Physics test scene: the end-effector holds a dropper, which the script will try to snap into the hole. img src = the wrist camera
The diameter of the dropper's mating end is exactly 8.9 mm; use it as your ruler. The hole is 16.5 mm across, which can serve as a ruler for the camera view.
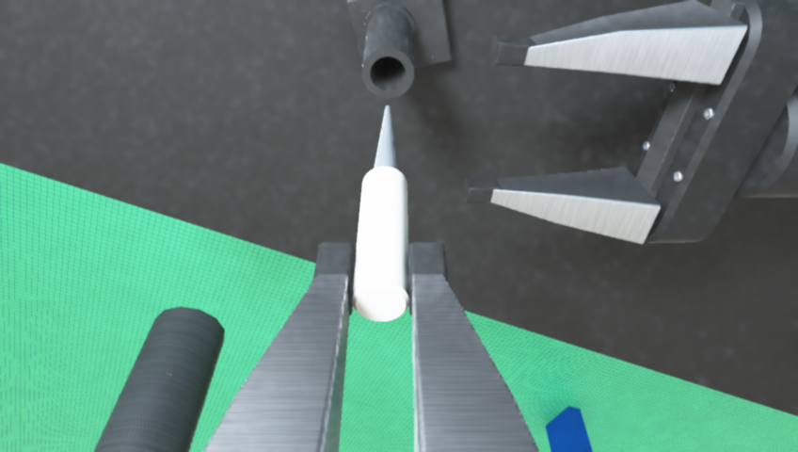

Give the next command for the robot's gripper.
It's lined up and straight, so guide it straight in.

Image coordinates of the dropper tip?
[387, 107]

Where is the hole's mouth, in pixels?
[387, 74]

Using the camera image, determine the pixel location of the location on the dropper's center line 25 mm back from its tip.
[386, 138]

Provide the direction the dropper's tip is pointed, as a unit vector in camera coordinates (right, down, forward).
[0.00, -0.63, 0.77]

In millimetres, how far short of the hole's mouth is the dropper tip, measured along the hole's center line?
36.0 mm

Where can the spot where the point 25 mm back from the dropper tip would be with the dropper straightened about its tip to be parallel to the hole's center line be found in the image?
[386, 138]

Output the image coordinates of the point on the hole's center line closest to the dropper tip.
[386, 110]

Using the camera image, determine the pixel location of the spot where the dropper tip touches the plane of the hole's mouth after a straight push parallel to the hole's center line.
[389, 71]

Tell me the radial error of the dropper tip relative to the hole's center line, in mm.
1.4 mm

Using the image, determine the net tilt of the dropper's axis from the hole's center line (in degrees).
0°
